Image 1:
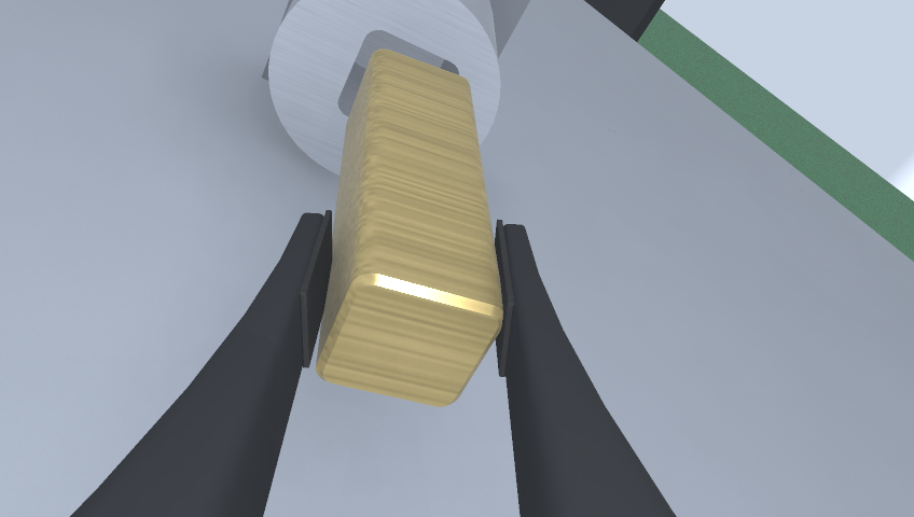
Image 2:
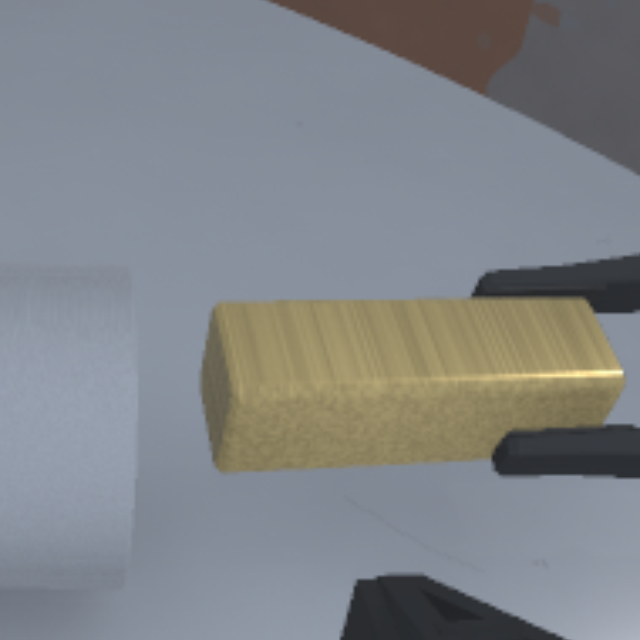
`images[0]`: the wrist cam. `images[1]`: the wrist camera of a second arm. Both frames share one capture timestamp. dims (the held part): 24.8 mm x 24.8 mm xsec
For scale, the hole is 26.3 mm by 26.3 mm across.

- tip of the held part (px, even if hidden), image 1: (407, 106)
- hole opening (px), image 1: (397, 89)
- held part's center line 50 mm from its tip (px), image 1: (408, 230)
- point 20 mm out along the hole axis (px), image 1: (392, 125)
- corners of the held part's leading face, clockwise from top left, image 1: (378, 48), (467, 81), (433, 157), (348, 129)
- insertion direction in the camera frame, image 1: [0.00, -0.61, 0.79]
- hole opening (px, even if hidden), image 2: (122, 410)
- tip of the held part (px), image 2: (214, 387)
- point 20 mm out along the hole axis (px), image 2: (226, 411)
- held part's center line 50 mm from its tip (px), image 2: (457, 380)
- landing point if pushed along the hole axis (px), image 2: (123, 386)
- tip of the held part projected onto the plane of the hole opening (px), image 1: (410, 76)
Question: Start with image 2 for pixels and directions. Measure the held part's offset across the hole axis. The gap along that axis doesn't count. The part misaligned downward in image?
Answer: No
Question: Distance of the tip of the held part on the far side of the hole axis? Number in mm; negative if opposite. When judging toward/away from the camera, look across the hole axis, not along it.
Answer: -3
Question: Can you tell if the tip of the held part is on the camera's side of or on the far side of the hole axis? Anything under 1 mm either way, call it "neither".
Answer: camera's side
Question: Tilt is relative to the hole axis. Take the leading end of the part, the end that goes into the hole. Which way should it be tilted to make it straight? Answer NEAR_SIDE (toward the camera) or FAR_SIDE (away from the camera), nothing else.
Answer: FAR_SIDE
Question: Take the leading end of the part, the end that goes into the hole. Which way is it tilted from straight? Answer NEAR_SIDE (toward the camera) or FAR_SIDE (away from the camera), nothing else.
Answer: NEAR_SIDE
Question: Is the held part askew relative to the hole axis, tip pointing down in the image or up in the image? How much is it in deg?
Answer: down, 2°
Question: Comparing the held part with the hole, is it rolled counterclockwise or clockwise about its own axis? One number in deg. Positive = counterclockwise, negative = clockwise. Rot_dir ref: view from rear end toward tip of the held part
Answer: 4
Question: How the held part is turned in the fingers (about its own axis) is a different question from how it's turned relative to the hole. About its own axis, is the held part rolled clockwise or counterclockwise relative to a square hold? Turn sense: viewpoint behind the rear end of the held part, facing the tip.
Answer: clockwise
